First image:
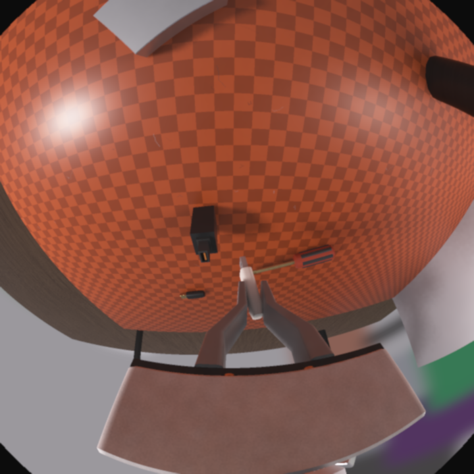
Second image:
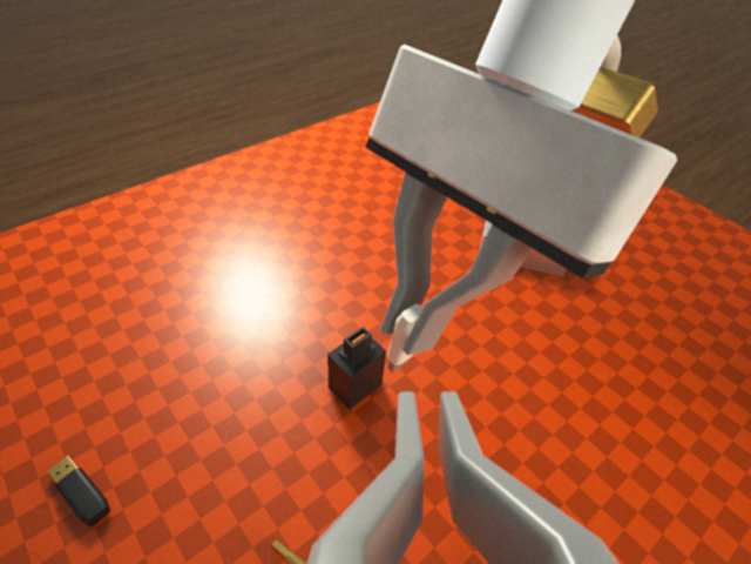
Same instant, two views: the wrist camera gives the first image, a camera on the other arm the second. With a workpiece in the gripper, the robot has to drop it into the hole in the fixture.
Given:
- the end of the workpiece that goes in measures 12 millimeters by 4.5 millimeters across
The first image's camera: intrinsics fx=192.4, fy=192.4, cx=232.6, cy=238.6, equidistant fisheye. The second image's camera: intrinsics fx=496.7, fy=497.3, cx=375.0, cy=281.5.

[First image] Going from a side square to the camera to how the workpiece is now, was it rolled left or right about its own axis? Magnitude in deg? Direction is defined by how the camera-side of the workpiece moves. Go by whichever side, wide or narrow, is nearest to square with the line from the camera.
Unclear from this view: somewhere between 0.0 degrees and 28.0 degrees right. A closer look or another angle would help.
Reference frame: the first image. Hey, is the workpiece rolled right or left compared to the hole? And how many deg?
Right, 2.6 degrees
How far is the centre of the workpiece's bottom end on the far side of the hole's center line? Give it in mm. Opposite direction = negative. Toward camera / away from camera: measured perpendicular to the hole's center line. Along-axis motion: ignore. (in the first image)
-1.8
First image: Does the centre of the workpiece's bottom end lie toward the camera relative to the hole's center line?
Yes
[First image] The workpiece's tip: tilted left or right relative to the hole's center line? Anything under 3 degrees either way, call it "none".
Left
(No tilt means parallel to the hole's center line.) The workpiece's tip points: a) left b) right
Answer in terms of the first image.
a
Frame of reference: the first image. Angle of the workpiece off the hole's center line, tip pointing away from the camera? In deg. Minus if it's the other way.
-0.9
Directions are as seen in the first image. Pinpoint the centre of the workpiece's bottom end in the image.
(242, 260)
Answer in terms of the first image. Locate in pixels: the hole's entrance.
(204, 257)
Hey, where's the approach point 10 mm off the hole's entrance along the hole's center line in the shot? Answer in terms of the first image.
(203, 266)
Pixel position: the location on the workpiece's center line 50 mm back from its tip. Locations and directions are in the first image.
(257, 314)
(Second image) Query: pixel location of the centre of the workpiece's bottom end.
(397, 364)
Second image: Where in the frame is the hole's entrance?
(357, 336)
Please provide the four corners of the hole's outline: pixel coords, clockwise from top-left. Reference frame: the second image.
(347, 339), (362, 328), (368, 333), (352, 344)
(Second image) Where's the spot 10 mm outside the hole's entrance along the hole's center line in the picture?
(358, 326)
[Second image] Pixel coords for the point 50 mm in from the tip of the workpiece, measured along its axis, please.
(413, 315)
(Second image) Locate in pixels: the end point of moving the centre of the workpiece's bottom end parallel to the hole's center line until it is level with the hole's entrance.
(396, 372)
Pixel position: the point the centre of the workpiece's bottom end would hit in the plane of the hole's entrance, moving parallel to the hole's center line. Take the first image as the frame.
(241, 254)
